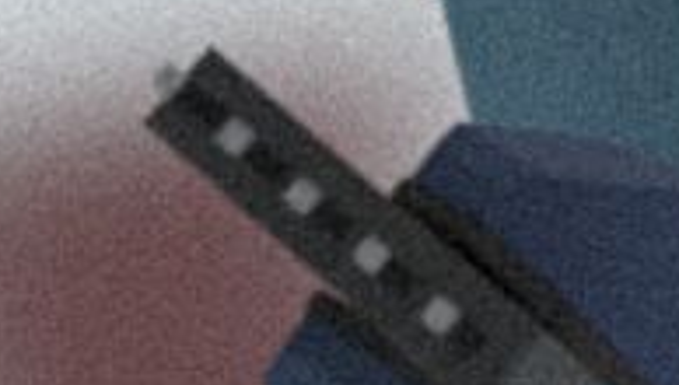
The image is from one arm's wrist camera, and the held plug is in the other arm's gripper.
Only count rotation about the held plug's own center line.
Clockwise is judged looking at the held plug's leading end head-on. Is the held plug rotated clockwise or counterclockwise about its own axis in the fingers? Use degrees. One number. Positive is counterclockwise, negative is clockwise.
-5

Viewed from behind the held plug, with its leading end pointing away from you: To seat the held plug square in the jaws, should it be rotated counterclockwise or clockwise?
clockwise
